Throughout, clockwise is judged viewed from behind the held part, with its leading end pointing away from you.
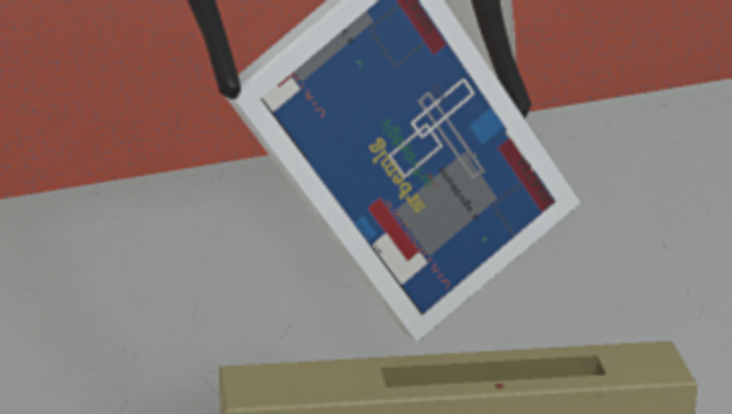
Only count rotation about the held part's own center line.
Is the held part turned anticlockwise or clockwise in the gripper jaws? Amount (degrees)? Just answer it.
Clockwise, 7°
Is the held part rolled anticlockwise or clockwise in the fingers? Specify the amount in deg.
Clockwise, 7°
